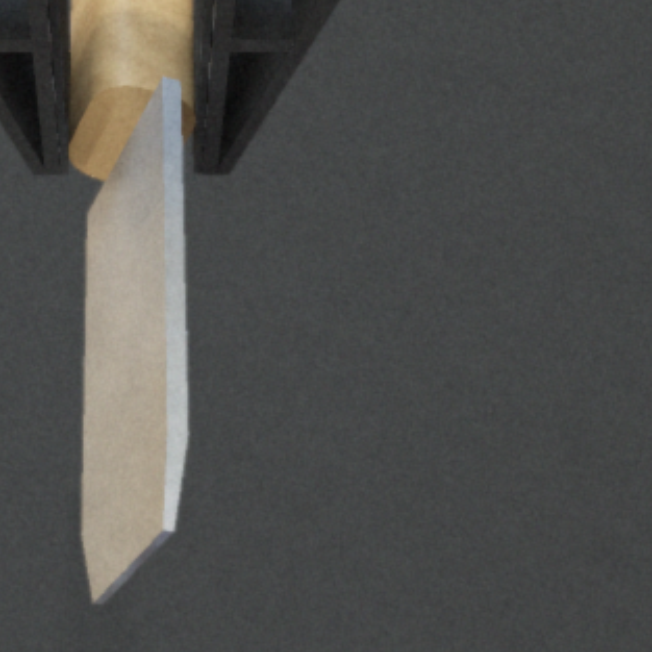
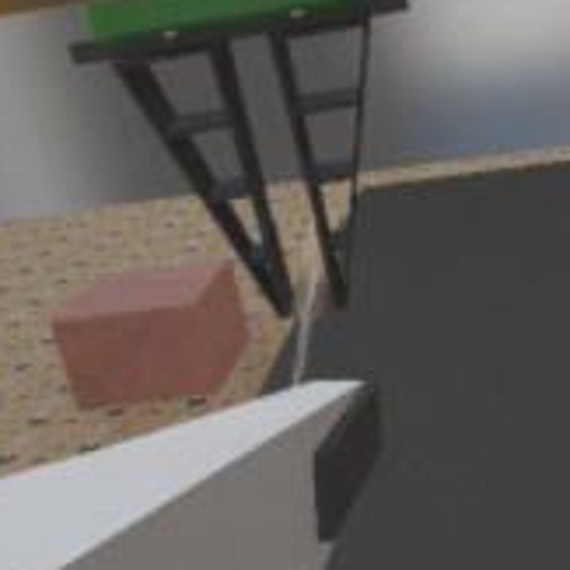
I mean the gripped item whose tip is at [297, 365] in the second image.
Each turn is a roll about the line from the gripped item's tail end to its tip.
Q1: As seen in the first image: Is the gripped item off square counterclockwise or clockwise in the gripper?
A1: clockwise

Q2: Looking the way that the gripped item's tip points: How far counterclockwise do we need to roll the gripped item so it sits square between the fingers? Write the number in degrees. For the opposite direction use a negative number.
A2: -20

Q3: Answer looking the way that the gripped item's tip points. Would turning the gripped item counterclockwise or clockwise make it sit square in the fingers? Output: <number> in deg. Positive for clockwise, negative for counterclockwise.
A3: 20

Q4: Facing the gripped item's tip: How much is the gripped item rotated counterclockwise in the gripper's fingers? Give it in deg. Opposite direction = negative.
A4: -20

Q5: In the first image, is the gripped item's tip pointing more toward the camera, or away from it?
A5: toward
